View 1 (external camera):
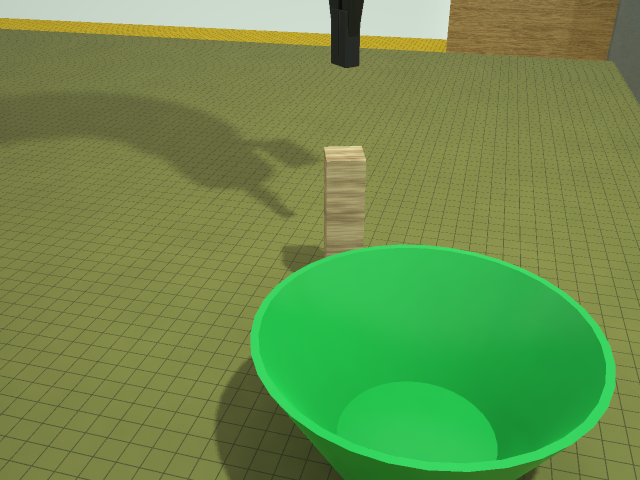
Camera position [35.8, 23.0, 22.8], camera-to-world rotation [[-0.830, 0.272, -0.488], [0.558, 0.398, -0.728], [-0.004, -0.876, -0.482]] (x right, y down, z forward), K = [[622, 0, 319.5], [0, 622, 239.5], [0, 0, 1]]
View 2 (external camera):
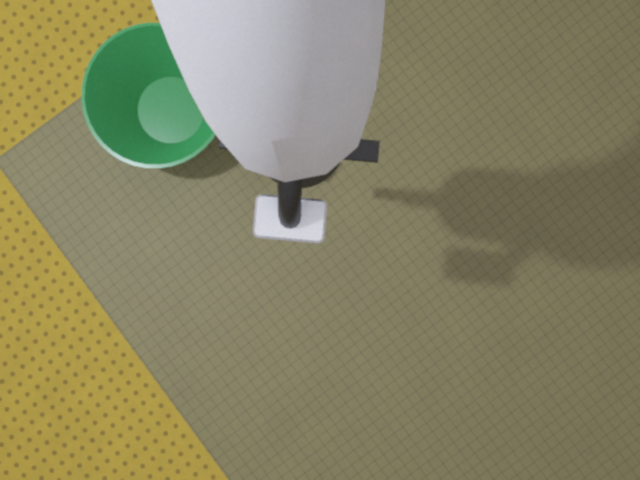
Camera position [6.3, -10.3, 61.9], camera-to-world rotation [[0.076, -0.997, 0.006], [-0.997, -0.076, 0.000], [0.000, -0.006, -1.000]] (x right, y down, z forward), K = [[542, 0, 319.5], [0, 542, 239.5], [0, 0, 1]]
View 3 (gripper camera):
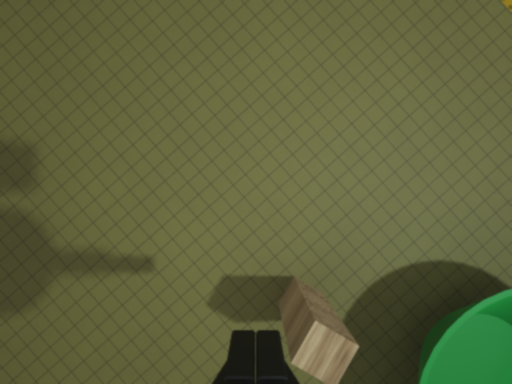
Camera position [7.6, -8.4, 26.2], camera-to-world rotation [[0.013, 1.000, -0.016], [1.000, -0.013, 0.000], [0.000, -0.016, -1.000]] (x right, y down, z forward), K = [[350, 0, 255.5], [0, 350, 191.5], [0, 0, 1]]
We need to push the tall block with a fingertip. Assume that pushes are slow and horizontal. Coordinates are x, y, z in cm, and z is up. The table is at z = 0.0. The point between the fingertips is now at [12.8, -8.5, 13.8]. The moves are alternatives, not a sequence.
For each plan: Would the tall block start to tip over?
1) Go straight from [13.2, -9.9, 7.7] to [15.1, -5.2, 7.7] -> Yes
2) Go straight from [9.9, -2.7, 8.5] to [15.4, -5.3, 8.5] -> Yes
